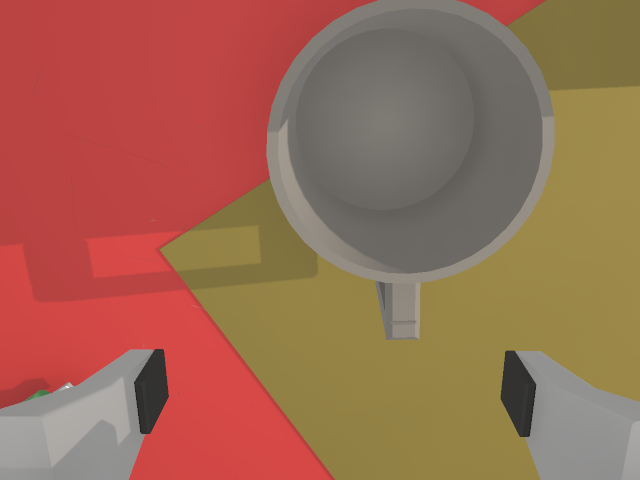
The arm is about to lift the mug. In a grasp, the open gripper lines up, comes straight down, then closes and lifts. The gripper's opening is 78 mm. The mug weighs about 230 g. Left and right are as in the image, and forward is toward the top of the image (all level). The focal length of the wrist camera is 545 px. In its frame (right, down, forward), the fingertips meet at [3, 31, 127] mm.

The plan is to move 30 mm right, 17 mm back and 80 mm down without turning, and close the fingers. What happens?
It's held firmly, and lifts cleanly.

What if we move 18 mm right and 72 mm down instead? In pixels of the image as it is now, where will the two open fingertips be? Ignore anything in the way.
[275, 266] and [494, 266]

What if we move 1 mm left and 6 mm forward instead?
[160, 350] and [500, 351]
